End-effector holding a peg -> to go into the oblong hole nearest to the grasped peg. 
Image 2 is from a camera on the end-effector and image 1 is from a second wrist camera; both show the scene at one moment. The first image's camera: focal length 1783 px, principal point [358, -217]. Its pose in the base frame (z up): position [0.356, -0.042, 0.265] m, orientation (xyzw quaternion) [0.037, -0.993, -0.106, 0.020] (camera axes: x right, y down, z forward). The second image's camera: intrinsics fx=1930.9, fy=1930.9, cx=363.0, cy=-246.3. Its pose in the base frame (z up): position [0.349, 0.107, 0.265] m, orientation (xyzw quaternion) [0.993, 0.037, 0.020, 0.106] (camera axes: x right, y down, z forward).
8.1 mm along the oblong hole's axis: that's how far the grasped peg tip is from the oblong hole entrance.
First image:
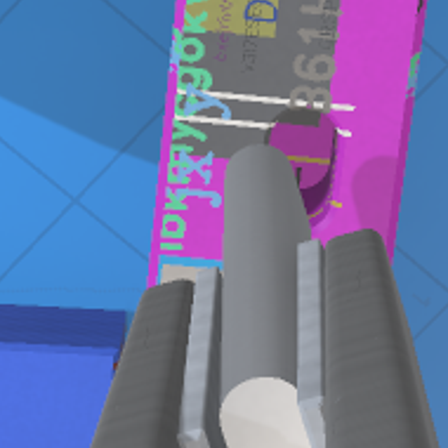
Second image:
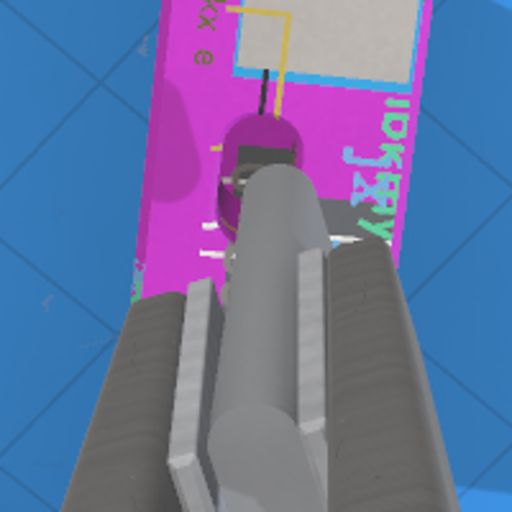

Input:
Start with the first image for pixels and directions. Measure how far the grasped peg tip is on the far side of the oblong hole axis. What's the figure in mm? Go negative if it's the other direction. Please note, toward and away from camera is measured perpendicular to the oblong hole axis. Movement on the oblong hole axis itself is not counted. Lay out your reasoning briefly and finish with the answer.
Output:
The first image: tip at [268, 204], oblong hole at [300, 172]
The second image: tip at [289, 230], oblong hole at [256, 184]
Let g be the gap along the axis, d the offset away from the first image's camera, and s the offset to the right in the first image
s ≈ -3.0 mm
In the first image it looks 2.9 mm out along the axis: 0.42 g + 0.91 d + 0.02 s = 2.9
In the second image it looks 3.7 mm out along the axis: 0.42 g - 0.91 d + 0.03 s = 3.7
Solving: g = 8.0 mm, d = -0.5 mm
So: -0.5

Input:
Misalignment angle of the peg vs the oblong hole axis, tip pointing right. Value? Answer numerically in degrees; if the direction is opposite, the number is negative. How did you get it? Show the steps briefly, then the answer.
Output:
Tip at [268, 204]
30 mm back along its center line: [273, 383]
If it were straight, that would be at [261, 378]
The difference has a component of 12.4 px right
At about 13.07 px/mm, that's 12.4 / 13.07 = 0.9 mm
Its tail end leans asin(0.9 / 30) = 2° that way, so its tip points left
So: -2

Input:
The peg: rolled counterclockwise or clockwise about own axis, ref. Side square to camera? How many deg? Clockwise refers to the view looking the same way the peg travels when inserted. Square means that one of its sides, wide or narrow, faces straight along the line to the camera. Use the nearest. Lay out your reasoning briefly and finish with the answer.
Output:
Across its tip, its midline runs from [235, 213] to [301, 195]
Square to the camera, that would run from [234, 206] to [302, 203]
So it's rolled about 15° counterclockwise
So: 15 degrees counterclockwise

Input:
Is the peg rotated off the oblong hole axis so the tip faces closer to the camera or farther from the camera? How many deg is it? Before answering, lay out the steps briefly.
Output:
If it were straight, the peg would be seen about 26° from end-on
It's seen about 26° from end-on
Its tail end leans 26 - 26 = 0°
So: 0 degrees

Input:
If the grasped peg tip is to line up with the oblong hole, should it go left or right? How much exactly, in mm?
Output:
3.0 mm right

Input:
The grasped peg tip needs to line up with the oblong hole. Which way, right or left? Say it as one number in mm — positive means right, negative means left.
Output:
+3.0

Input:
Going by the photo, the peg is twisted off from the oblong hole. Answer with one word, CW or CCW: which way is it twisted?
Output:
CCW

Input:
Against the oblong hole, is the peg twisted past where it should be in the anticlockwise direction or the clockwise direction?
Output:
anticlockwise

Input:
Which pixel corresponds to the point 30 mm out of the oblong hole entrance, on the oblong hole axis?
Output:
[301, 330]

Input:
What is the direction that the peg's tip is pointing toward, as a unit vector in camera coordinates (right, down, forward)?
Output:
[-0.06, -0.23, 0.97]

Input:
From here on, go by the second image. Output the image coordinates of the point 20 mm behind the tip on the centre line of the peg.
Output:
[279, 345]

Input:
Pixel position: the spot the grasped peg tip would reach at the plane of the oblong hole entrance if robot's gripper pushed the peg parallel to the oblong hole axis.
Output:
[289, 189]

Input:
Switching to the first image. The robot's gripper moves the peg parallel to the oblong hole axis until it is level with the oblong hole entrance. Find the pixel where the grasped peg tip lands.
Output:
[269, 167]

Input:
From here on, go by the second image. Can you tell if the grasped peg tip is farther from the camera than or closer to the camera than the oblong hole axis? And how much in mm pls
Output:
0.4 mm farther

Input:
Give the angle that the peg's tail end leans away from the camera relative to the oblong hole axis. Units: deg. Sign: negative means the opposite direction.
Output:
-1
